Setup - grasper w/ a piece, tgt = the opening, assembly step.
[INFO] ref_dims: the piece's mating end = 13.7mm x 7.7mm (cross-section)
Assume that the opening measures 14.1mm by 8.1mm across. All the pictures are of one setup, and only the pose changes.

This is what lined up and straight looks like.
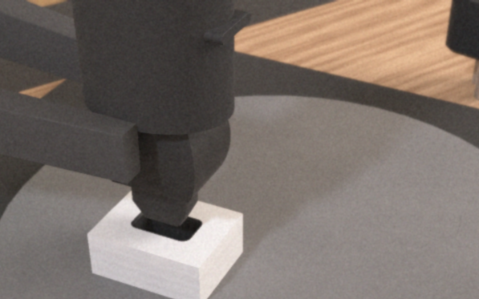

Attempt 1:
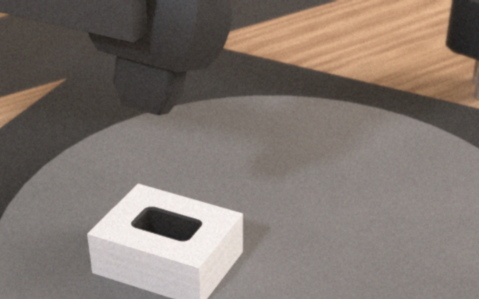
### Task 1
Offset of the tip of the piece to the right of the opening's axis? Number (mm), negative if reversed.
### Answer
-3.0

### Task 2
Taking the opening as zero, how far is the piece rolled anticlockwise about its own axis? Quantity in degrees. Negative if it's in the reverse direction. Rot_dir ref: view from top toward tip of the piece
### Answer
0

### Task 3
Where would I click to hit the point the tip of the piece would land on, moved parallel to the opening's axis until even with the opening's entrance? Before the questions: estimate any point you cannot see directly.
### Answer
(153, 219)

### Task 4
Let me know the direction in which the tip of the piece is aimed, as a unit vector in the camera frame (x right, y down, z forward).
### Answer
[-0.21, 0.93, 0.30]
